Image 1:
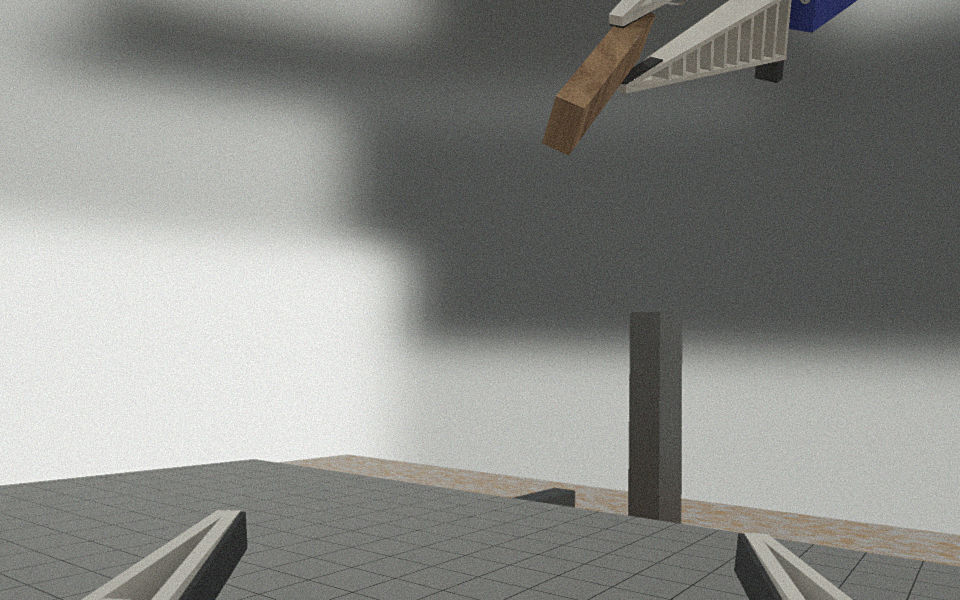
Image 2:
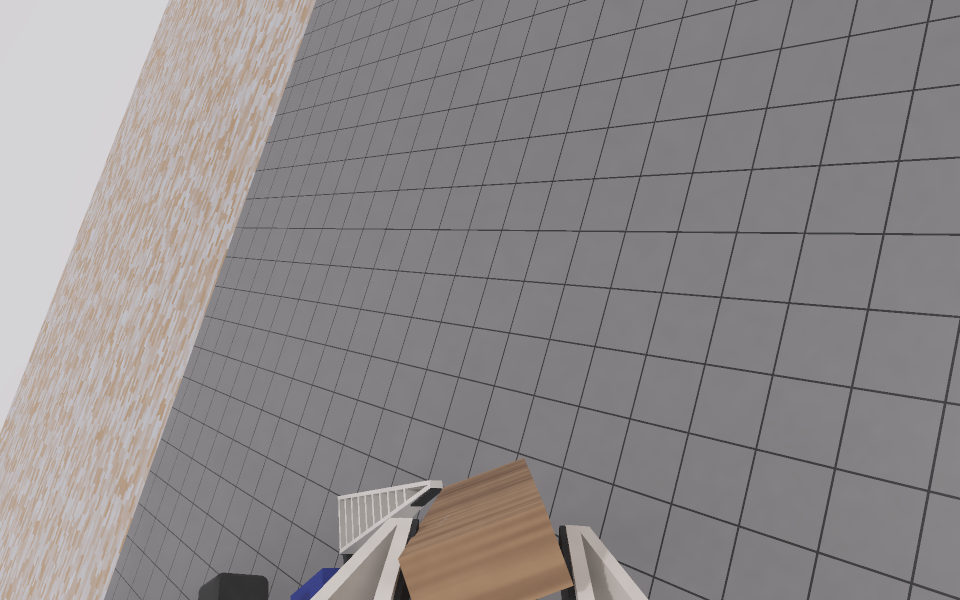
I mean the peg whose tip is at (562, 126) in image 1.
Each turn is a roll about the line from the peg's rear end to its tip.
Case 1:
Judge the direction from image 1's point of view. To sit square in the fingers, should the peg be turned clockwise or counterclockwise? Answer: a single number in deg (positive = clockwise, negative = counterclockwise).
-22
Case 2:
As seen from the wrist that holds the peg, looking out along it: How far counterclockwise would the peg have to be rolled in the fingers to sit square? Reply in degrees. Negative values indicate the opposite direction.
-22
